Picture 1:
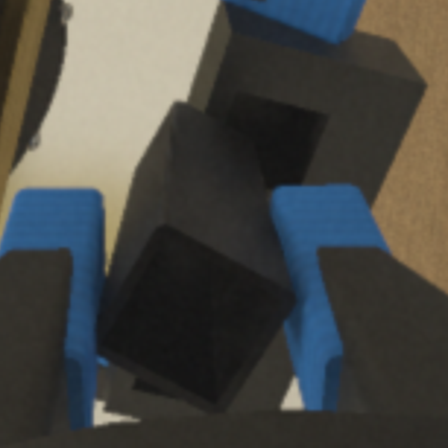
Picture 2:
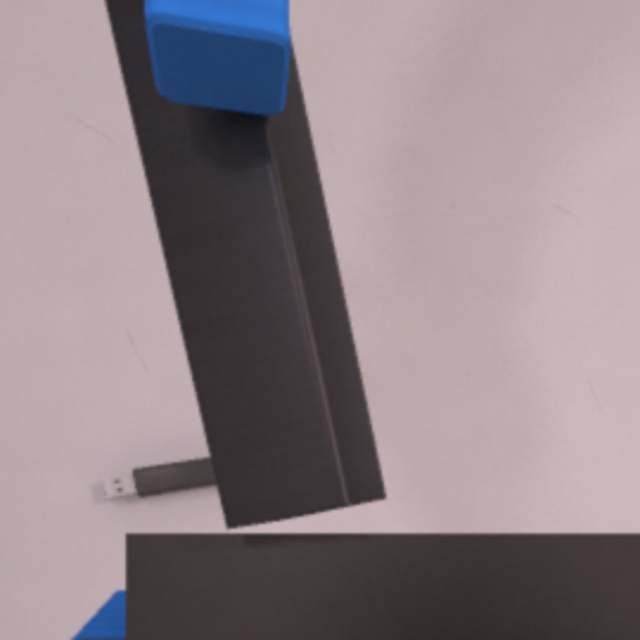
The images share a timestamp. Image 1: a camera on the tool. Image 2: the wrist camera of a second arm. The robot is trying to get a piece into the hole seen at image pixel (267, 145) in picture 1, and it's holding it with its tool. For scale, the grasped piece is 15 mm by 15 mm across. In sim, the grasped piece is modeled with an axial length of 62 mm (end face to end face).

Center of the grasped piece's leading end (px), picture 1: (193, 157)
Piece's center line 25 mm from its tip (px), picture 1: (192, 203)
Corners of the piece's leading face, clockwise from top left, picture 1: (176, 97), (256, 141), (210, 216), (131, 173)
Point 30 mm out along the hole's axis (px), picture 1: (293, 243)
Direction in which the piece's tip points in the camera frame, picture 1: [0.05, -0.23, 0.97]
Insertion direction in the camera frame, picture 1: [0.01, -0.44, 0.90]
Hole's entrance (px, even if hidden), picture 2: (294, 538)
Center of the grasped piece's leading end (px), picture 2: (311, 513)
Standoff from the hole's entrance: 0.2 cm
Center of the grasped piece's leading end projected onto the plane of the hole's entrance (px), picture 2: (311, 533)
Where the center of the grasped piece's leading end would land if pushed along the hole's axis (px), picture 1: (192, 151)
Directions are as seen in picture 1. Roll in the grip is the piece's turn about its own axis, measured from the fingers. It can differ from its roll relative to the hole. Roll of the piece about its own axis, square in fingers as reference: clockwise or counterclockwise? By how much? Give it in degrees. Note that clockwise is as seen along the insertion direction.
29 deg clockwise
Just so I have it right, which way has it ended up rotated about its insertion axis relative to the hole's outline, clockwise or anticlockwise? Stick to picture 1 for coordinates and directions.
Clockwise
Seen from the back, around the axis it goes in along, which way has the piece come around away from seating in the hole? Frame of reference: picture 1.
Clockwise
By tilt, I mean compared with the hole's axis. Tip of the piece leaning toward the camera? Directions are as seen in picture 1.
No
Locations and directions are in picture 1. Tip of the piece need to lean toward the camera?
Yes
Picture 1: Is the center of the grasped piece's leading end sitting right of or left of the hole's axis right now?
Left
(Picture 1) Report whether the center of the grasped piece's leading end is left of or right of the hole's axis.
Left
